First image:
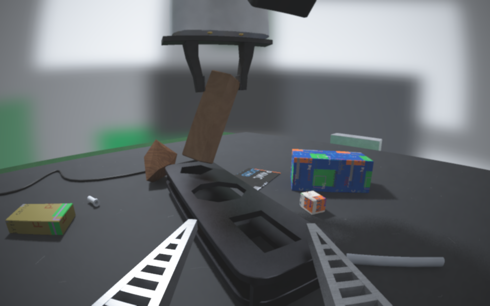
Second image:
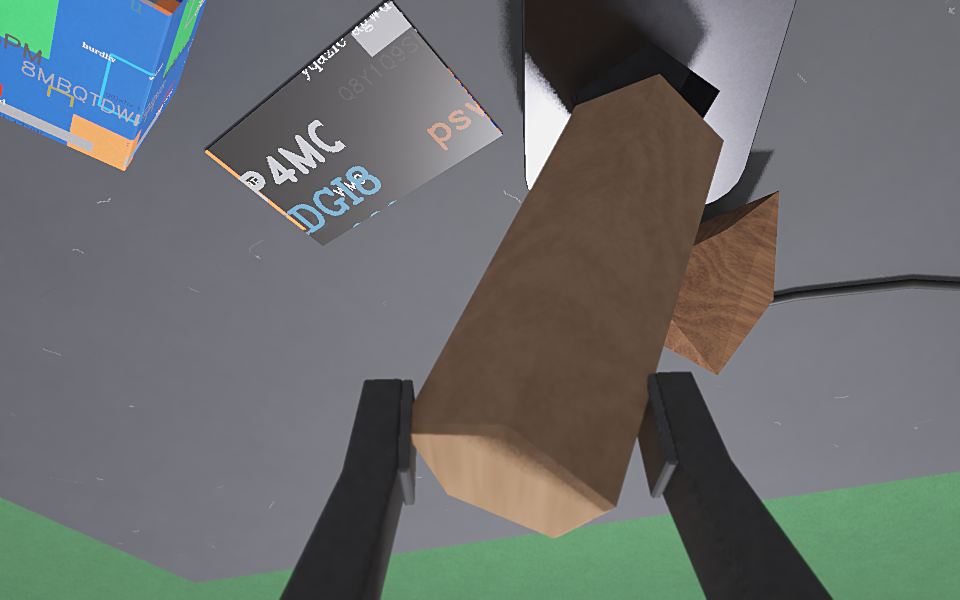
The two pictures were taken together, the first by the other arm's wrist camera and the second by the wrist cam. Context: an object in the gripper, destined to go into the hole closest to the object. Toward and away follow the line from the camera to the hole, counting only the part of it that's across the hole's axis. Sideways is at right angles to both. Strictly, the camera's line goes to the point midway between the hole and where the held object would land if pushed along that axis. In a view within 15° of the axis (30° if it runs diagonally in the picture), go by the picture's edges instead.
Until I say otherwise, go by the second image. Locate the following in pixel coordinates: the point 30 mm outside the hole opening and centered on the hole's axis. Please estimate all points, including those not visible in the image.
(659, 187)
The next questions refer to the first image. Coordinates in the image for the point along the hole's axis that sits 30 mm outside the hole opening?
(194, 142)
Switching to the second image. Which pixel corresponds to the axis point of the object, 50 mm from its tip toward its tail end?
(584, 282)
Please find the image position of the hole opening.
(641, 115)
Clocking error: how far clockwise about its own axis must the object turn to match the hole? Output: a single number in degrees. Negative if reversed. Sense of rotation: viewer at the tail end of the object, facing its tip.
-4
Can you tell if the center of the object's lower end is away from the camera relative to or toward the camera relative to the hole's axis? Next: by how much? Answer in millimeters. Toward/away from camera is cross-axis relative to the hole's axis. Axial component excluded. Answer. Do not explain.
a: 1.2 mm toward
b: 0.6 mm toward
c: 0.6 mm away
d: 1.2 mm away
a
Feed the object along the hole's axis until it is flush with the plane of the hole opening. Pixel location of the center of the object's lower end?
(637, 112)
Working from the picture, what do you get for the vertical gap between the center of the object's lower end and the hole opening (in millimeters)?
12.3 mm
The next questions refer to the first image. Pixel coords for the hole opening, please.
(195, 169)
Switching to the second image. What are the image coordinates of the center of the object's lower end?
(644, 139)
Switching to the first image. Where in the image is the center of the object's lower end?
(196, 158)
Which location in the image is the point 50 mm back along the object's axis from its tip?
(210, 115)
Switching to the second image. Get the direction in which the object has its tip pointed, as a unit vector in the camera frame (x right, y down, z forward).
[0.39, -0.73, 0.56]
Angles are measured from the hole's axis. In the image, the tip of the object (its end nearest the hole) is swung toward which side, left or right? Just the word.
right
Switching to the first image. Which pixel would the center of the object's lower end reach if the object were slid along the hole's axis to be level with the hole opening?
(196, 169)
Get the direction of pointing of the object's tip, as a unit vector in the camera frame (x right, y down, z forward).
[-0.32, 0.95, 0.00]
